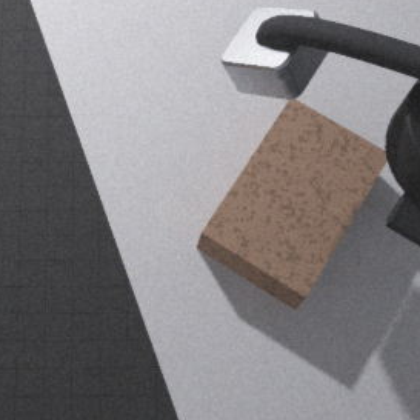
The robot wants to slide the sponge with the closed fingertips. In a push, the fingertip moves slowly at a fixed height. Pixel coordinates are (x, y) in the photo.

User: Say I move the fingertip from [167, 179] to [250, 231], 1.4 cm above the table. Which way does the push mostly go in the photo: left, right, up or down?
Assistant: right

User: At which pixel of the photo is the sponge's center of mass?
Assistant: [293, 201]

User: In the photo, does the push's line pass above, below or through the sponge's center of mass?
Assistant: Below it

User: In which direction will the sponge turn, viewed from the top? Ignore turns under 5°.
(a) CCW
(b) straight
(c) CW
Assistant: a
